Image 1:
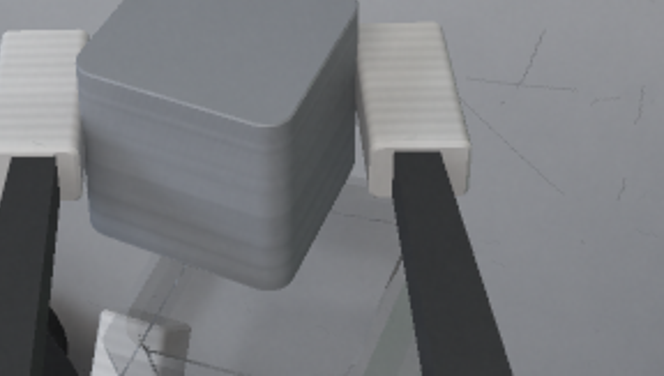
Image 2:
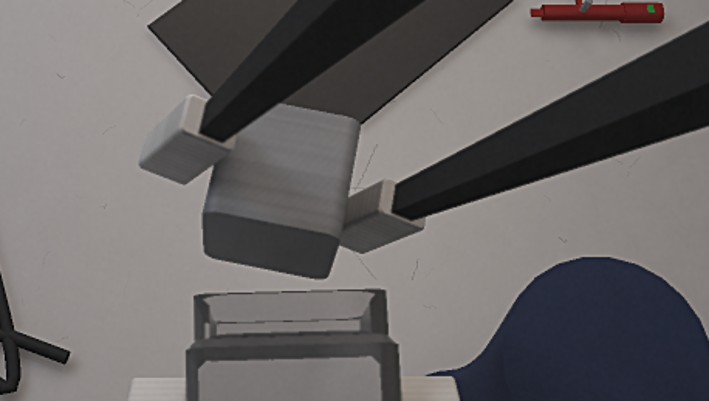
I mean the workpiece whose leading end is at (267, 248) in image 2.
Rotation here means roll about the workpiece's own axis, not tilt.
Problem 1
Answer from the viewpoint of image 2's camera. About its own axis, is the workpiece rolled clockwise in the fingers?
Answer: no
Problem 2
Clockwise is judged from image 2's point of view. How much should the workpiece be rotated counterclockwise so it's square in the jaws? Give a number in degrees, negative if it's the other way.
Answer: -25
